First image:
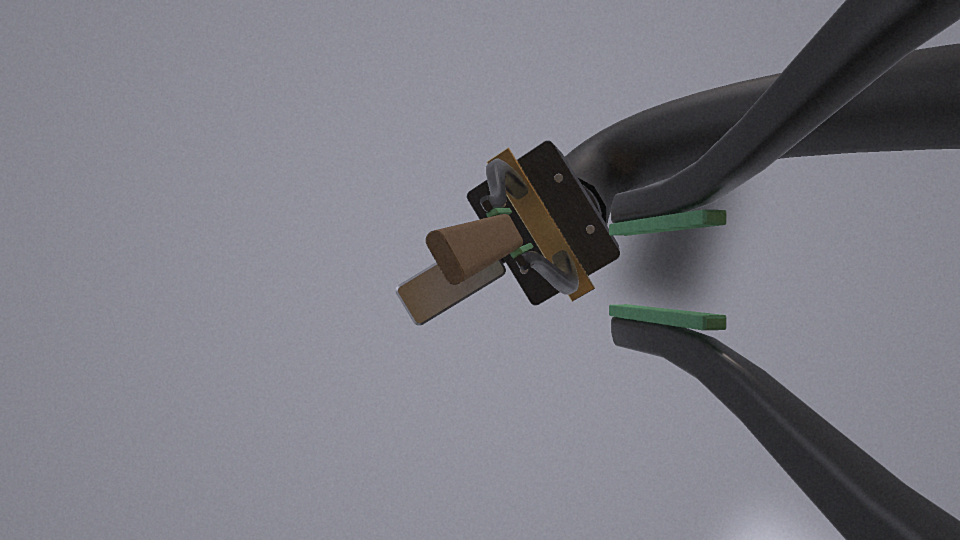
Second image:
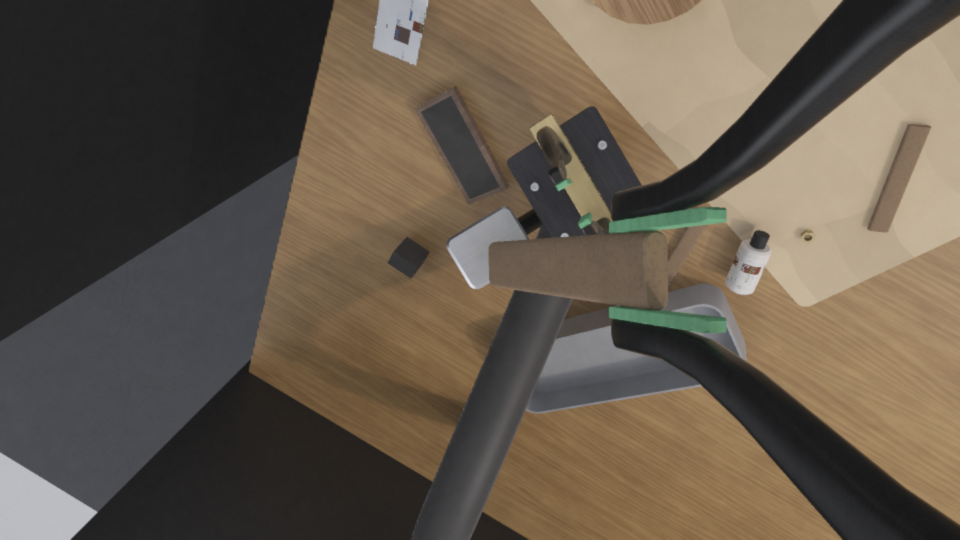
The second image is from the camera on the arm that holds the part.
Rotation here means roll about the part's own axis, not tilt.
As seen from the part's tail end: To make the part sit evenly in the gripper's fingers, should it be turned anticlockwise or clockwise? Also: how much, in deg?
2 deg clockwise

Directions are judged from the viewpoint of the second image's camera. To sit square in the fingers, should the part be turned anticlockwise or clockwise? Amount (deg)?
2 deg clockwise

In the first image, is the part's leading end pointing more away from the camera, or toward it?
Toward

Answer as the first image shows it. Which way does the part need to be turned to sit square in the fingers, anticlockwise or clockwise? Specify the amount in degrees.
2 deg anticlockwise
